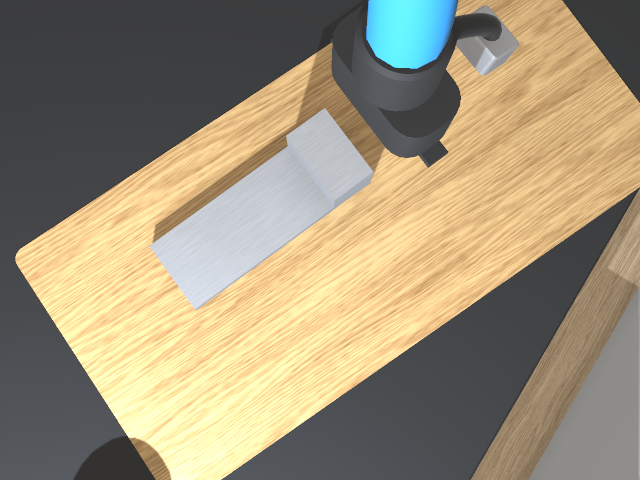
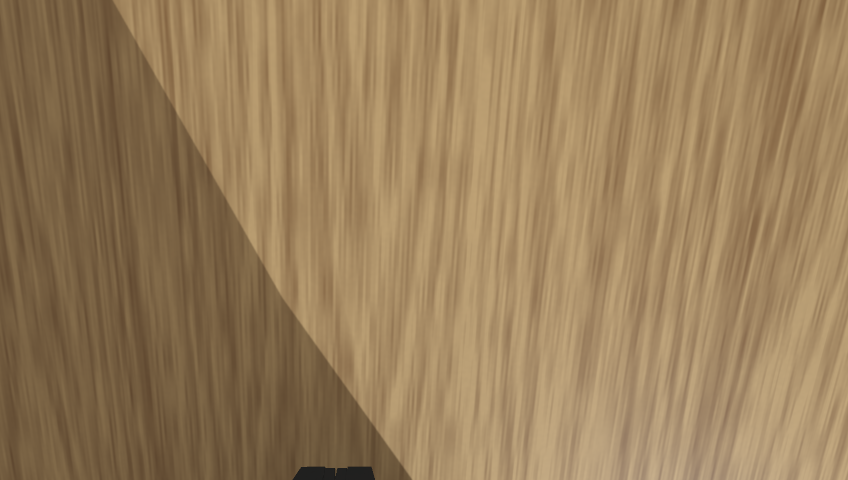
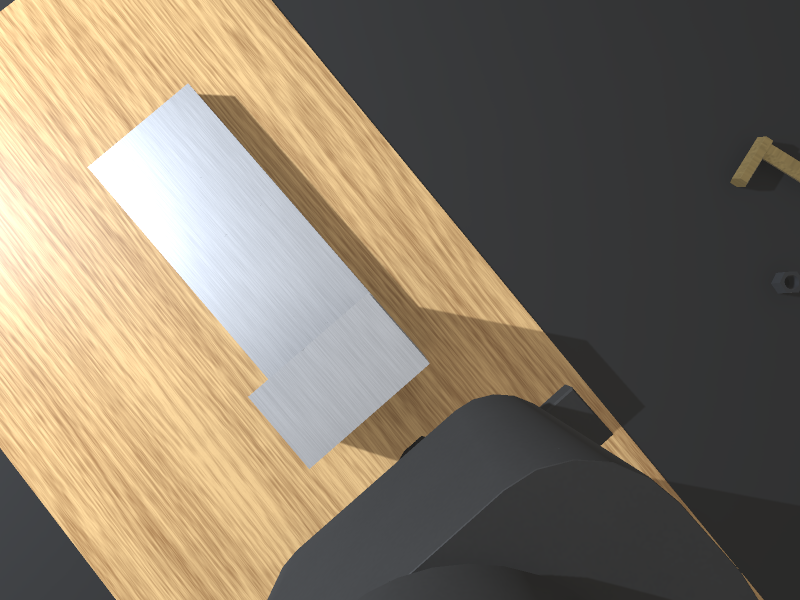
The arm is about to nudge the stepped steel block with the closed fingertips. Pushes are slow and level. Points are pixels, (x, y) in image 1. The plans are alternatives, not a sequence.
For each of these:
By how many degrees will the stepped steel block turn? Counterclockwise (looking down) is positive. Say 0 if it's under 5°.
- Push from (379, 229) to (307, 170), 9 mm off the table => 22
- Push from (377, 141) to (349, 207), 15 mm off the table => -19
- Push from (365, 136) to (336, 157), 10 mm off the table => 0
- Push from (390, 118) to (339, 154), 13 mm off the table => 0
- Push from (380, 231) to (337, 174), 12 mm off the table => 17
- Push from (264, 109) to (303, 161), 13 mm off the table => -15
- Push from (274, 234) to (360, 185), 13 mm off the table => 8
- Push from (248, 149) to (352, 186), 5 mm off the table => -35
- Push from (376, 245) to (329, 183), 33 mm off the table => 10
